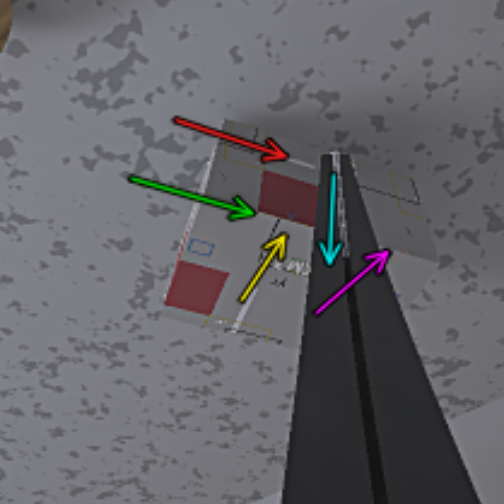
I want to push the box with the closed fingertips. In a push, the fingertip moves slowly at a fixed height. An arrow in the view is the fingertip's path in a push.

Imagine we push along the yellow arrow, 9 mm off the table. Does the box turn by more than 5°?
No
